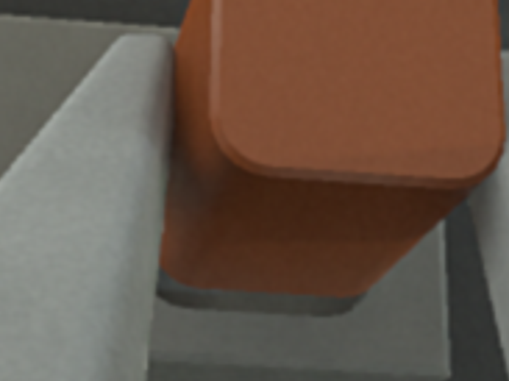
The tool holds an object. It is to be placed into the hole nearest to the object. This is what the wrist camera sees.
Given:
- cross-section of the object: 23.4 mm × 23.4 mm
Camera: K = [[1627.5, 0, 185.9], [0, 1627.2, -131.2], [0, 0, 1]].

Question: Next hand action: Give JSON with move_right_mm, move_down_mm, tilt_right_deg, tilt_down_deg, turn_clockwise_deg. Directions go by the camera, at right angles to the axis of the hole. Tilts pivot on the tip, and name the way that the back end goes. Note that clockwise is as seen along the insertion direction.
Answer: {"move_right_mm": 0.0, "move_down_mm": -0.1, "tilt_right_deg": 0, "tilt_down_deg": 0, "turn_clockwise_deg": 0}

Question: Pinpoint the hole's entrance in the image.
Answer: (257,194)

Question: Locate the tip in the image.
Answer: (269,176)

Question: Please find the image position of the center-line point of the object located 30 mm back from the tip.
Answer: (334,74)

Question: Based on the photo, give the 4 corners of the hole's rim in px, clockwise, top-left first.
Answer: (146,75), (369,91), (374,319), (136,306)

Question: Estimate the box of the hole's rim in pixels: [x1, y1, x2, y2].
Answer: [136, 75, 374, 319]

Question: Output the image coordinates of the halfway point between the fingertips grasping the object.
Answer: (315,91)

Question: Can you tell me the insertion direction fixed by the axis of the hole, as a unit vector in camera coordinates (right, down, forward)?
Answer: [-0.14, 0.45, 0.89]

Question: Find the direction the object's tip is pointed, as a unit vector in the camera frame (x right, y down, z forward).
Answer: [-0.14, 0.45, 0.88]

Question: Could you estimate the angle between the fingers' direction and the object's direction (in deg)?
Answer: 46 deg

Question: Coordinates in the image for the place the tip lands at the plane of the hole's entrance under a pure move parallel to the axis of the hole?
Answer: (257,195)

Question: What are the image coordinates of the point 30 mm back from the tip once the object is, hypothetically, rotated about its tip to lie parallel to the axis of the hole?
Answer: (334,76)

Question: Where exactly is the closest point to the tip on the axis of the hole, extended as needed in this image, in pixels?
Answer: (269,175)
